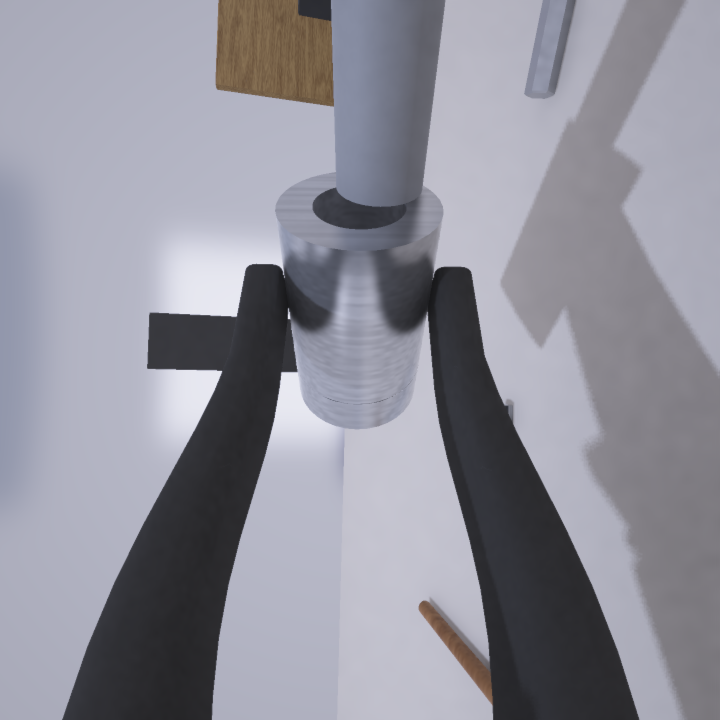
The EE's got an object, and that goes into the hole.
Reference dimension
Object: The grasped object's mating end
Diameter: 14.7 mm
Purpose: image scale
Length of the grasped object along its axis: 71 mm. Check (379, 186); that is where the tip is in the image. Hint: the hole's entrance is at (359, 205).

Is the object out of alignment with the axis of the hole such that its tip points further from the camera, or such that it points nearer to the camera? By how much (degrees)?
0°

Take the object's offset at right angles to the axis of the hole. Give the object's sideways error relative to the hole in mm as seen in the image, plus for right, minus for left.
+3 mm

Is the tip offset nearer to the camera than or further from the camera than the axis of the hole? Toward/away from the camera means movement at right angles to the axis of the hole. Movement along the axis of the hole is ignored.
Further
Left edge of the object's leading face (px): (336, 185)
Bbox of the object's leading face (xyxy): [336, 168, 422, 206]
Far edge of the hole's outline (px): (360, 184)
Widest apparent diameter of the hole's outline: 94 px
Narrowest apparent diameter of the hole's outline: 44 px
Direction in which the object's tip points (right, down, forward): [-0.01, 0.69, 0.72]
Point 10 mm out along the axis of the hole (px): (360, 138)
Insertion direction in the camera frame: [-0.01, 0.69, 0.72]
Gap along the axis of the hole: 0 mm
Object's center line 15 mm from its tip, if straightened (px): (383, 84)
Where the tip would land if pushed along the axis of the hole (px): (379, 187)
